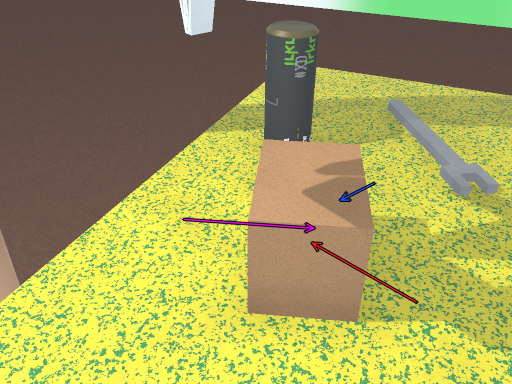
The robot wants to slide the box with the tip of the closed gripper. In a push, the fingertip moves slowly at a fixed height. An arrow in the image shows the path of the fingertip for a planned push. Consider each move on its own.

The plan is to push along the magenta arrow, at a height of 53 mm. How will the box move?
It slides, and turns counterclockwise by about 35° (seen from above).

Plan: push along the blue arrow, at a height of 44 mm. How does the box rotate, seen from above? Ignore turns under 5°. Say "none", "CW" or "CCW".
CCW

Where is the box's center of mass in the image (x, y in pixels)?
(306, 224)
